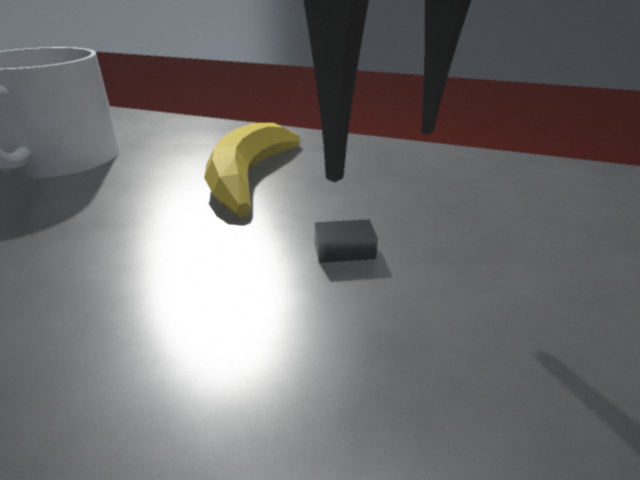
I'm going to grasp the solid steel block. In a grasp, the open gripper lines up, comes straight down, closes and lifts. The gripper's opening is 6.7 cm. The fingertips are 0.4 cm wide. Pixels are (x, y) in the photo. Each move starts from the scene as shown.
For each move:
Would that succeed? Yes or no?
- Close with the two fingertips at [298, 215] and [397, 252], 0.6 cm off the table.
No
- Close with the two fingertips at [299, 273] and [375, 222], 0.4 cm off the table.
Yes
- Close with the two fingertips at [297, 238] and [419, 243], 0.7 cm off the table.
Yes
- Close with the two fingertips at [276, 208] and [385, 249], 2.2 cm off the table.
No
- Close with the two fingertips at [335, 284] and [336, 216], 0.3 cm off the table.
Yes
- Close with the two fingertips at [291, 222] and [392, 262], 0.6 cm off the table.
Yes
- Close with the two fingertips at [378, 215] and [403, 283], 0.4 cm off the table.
No
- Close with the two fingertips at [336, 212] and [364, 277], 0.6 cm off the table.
Yes
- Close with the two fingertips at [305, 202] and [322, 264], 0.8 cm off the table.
No
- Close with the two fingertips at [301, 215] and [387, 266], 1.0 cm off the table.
Yes
